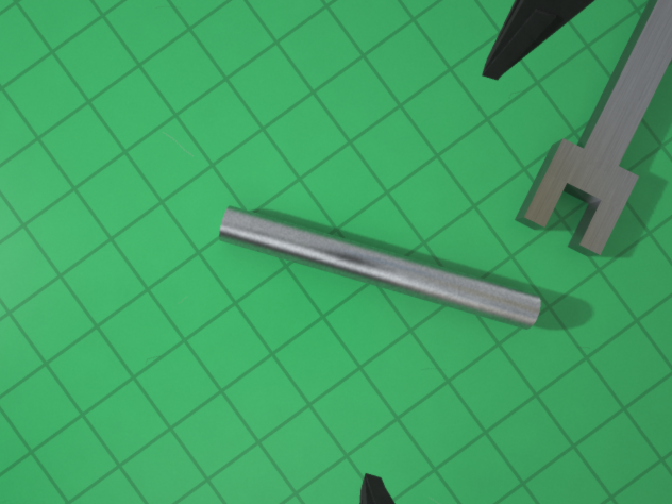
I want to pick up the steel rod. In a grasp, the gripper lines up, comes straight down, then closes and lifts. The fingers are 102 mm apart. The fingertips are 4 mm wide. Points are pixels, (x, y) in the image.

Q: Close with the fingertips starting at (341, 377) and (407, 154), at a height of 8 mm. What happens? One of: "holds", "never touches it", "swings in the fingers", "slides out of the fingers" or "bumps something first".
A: holds
